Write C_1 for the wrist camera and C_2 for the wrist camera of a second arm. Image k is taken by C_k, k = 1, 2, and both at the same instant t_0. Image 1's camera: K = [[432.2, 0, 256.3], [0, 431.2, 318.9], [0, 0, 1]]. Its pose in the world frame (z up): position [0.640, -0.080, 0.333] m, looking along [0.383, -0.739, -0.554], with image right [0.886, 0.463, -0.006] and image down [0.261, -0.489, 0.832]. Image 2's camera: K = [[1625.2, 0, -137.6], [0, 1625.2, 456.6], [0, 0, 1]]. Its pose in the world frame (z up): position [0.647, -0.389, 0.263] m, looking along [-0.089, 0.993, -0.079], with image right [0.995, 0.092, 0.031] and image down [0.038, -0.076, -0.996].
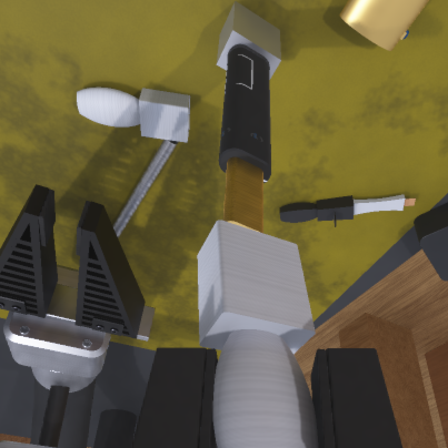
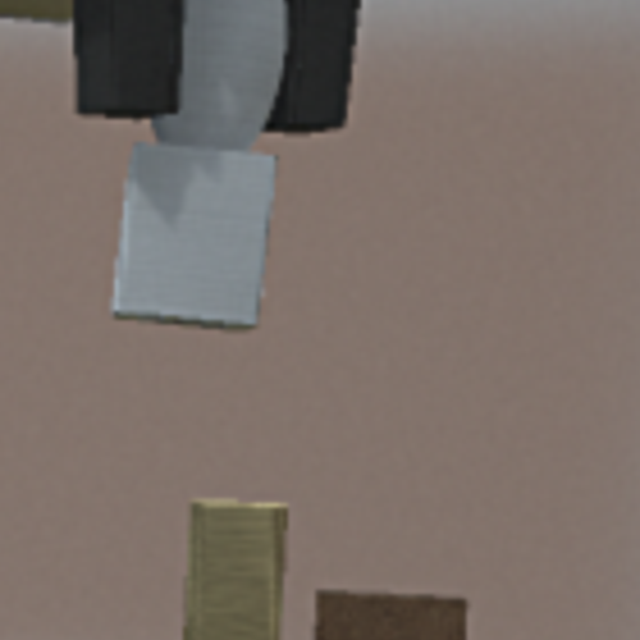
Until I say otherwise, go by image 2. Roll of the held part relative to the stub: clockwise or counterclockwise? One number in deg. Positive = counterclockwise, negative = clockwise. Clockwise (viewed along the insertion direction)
2.1

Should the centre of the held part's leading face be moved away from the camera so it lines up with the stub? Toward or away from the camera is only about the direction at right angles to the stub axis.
no

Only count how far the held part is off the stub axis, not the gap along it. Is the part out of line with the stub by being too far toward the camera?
No

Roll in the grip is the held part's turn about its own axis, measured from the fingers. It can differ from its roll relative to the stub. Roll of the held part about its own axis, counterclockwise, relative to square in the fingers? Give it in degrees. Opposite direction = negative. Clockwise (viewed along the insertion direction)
-27.7

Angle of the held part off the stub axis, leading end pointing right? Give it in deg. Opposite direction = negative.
-4.0

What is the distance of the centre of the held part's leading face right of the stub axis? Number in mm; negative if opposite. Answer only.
-9.0

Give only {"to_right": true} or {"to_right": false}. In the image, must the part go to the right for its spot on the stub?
{"to_right": true}

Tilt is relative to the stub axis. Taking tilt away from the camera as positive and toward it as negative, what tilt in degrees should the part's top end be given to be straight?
-4.4°

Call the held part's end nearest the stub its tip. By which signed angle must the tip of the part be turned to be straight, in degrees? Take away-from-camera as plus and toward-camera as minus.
+4.4°
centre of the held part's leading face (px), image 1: (247, 250)
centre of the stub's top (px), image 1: (243, 232)
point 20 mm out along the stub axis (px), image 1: (241, 285)
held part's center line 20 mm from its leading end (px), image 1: (255, 320)
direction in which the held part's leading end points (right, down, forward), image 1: [-0.09, -0.82, 0.57]
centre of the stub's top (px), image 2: (238, 503)
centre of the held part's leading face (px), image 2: (182, 322)
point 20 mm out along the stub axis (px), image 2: (246, 357)
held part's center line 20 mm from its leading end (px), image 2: (198, 186)
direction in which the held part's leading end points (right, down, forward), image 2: [-0.11, 0.99, 0.02]
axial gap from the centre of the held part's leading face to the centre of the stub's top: 24.5 mm
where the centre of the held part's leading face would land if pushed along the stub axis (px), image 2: (174, 489)
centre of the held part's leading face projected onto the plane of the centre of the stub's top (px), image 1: (249, 180)

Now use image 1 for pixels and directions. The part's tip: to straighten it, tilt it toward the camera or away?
Toward, by 1.6°.

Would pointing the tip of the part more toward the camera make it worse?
No
